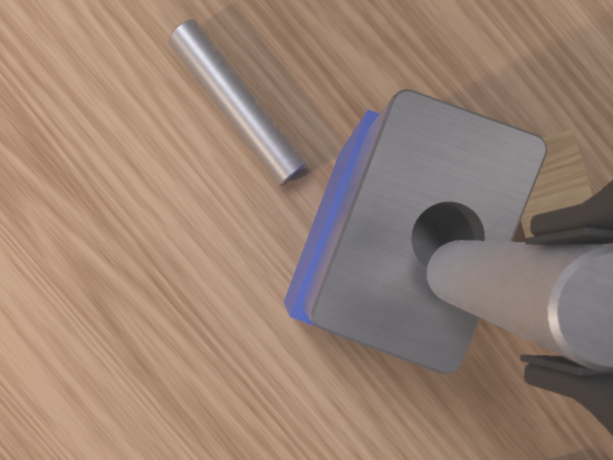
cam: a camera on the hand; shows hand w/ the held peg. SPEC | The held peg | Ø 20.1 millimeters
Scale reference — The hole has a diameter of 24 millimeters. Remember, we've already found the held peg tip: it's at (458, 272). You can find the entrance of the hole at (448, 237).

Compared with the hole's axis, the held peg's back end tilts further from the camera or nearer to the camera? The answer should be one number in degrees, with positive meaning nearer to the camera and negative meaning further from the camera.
3

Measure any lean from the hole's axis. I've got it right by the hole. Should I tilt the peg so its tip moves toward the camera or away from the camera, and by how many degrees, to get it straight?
Tip toward the camera, 3°

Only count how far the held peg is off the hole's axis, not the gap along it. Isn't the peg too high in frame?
No

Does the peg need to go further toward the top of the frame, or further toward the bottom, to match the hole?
Further toward the top

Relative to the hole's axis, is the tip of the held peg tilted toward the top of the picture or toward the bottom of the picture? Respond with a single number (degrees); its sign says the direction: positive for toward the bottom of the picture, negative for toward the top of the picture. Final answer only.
-2

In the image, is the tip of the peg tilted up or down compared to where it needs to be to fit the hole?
up
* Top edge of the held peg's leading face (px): (458, 243)
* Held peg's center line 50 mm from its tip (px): (510, 284)
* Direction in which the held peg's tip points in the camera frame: [0.11, -0.10, 0.99]
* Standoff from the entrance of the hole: 0.011 m
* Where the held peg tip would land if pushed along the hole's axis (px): (448, 271)
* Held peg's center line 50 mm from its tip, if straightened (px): (522, 275)
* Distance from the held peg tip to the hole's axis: 0.011 m
